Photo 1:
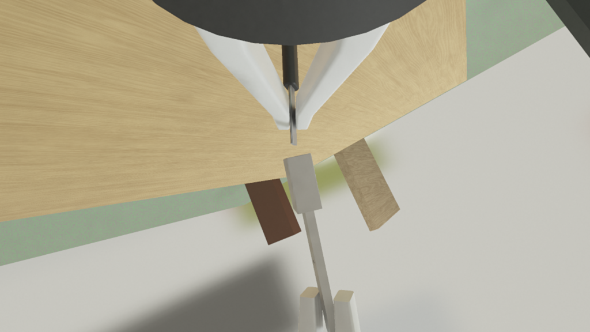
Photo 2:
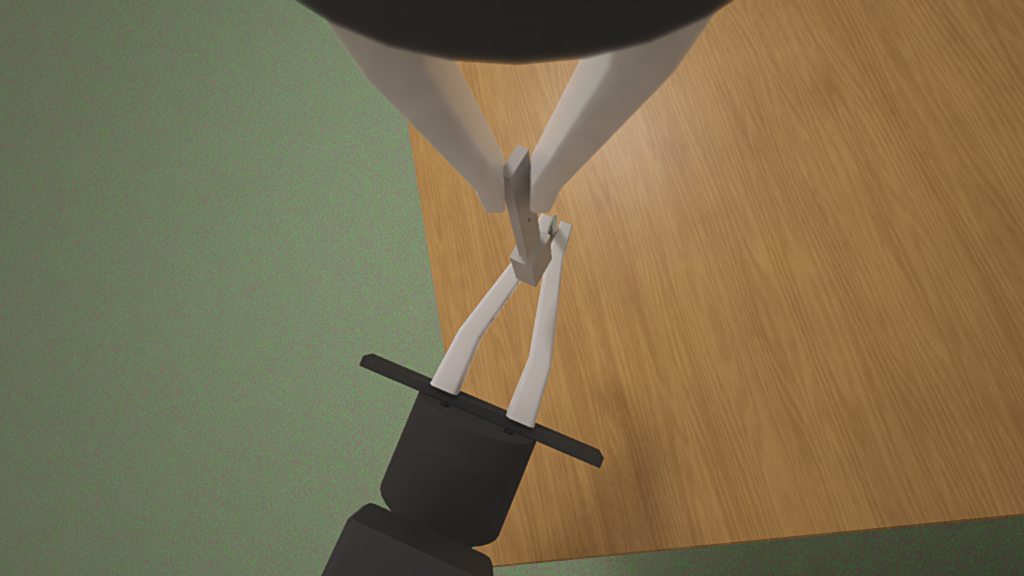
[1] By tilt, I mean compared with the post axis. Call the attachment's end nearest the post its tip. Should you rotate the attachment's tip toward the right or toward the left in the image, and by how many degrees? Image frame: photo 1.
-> Toward the right, 9°
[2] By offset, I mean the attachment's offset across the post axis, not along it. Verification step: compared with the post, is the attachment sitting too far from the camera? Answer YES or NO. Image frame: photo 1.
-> NO
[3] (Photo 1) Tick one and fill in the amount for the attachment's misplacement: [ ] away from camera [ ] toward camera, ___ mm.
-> Toward camera, 28 mm
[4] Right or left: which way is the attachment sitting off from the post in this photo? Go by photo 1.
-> right
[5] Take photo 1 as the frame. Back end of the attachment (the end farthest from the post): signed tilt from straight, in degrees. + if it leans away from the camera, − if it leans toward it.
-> 7°
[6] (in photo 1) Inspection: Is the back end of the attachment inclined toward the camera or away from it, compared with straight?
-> The back end is inclined 7° away from the camera.
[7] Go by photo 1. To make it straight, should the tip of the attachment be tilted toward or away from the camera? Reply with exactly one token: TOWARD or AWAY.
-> AWAY
